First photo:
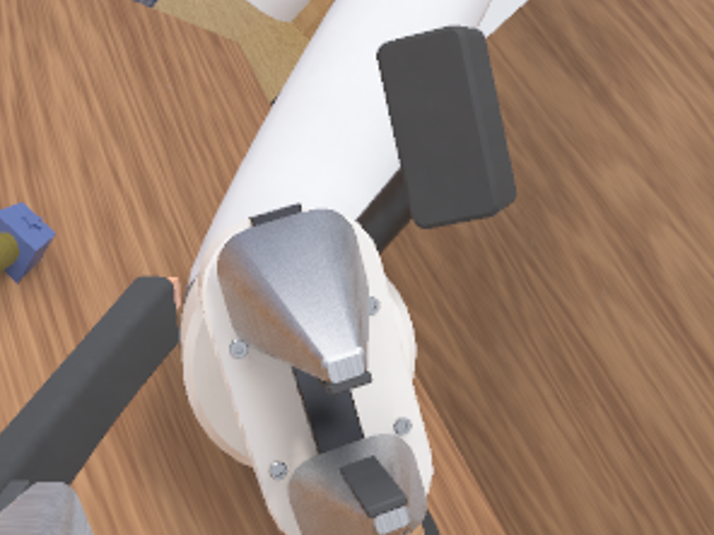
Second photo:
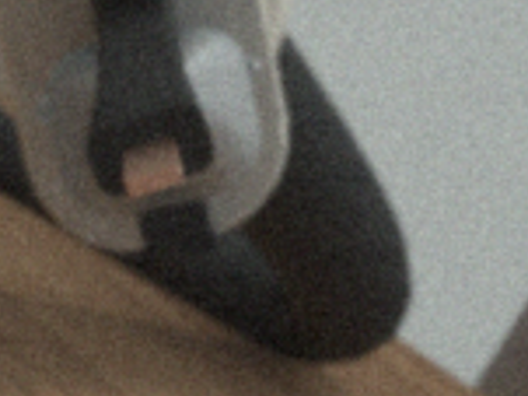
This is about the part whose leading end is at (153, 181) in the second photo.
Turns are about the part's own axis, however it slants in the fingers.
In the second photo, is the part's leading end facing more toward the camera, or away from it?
Toward
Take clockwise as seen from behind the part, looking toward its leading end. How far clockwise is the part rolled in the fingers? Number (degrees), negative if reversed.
6.5
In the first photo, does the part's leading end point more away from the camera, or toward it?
Away
